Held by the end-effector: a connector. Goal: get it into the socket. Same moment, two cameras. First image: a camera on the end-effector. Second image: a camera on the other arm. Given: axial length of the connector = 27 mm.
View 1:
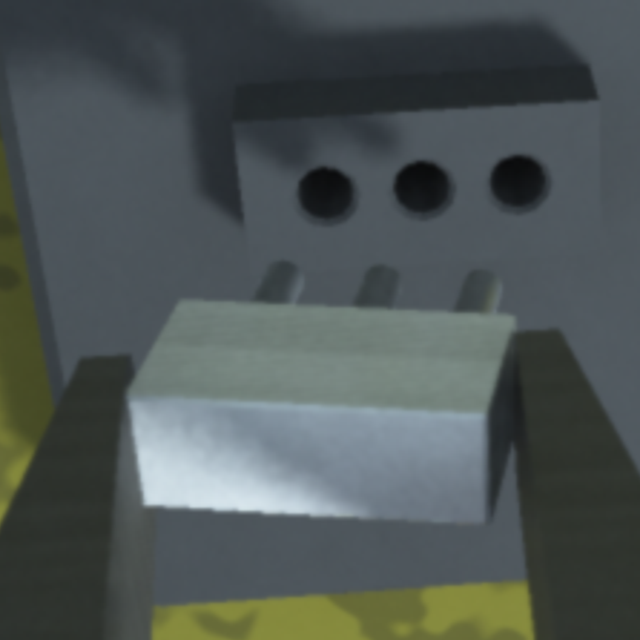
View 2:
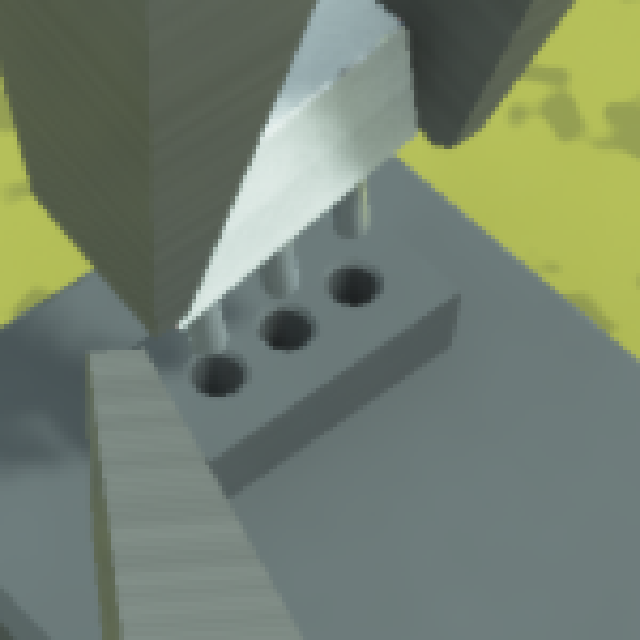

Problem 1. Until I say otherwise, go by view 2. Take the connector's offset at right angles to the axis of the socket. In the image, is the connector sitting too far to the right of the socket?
No
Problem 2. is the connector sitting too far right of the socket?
no
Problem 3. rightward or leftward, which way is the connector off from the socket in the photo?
leftward
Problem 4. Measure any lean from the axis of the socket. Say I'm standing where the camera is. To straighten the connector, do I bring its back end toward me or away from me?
Away
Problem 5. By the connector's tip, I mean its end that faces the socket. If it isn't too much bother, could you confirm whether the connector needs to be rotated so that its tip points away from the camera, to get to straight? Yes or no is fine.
No
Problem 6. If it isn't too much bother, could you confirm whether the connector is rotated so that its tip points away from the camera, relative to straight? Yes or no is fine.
Yes
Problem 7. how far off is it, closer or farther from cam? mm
closer, 4.4 mm
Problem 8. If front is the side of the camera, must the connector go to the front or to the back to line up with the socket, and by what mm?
To the back, 4.4 mm.
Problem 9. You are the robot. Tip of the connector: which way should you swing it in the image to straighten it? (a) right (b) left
b
